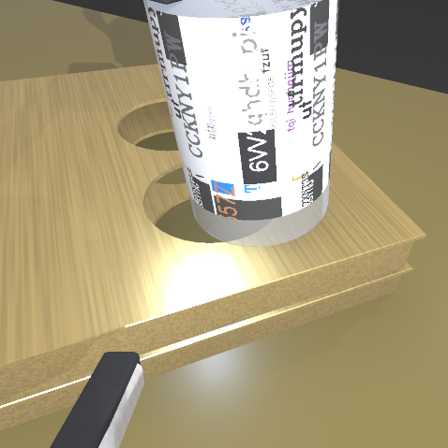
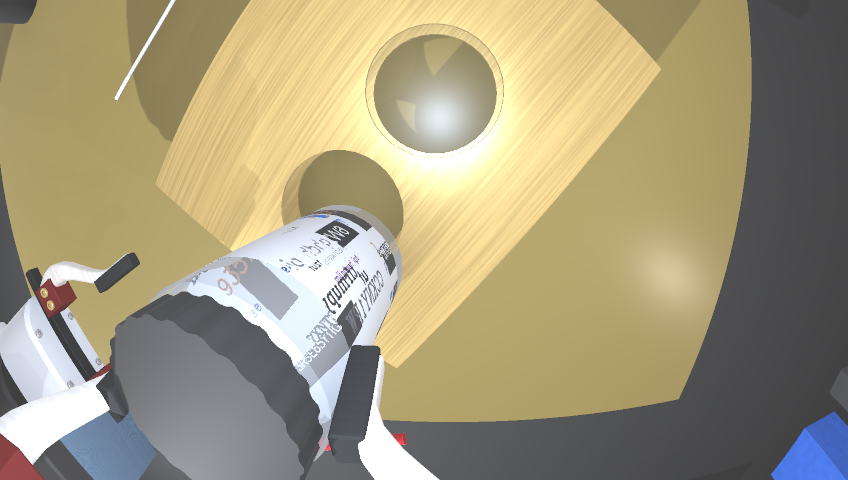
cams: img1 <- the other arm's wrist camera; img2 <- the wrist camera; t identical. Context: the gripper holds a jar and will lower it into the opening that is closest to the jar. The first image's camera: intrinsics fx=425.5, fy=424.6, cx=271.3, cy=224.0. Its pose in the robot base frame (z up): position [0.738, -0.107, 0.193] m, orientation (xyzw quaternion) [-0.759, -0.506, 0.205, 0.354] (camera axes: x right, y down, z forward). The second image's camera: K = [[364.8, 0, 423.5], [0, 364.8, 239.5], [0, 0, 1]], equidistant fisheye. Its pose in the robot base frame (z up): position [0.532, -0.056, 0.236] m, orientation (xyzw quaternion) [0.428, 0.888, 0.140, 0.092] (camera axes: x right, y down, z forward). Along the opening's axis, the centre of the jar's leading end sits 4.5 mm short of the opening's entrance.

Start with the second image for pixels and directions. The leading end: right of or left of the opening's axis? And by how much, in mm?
1.9 mm right
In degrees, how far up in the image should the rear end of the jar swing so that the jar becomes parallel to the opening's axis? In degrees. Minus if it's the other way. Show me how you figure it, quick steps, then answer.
Leading end at (344, 262)
50 mm back along its center line: (301, 307)
If it were straight, that would be at (311, 317)
The difference has a component of 9.4 px up in the image
At about 2.49 px/mm, that's 9.4 / 2.49 = 3.8 mm
Its rear end leans asin(3.8 / 50) = 4° that way, so its leading end points down in the image
So: -4
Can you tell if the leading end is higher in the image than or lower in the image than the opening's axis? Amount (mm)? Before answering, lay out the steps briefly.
Leading end at (344, 262), opening at (339, 214)
Gap along the axis ≈ 4.5 mm
Pushed straight in, it lands at (347, 259)
Its miss has a component of 45.2 px down in the image
Scale that way ≈ 2.01 px/mm
Offset = 45.2 / 2.01 = 22.5 mm
So: 22.5 mm lower
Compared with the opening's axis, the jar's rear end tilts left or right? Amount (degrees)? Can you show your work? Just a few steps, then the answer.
Leading end at (344, 262)
50 mm back along its center line: (301, 307)
If it were straight, that would be at (311, 317)
The difference has a component of 8.3 px left
At about 2.64 px/mm, that's 8.3 / 2.64 = 3.1 mm
Its rear end leans asin(3.1 / 50) = 4° that way, so its leading end points right
So: 4° left
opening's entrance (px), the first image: (213, 195)
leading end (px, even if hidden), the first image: (260, 202)
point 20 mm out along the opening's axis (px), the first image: (211, 156)
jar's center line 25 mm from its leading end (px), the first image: (256, 151)
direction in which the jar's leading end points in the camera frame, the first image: [0.05, 0.73, 0.68]
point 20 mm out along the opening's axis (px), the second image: (327, 226)
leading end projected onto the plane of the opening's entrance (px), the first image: (260, 210)
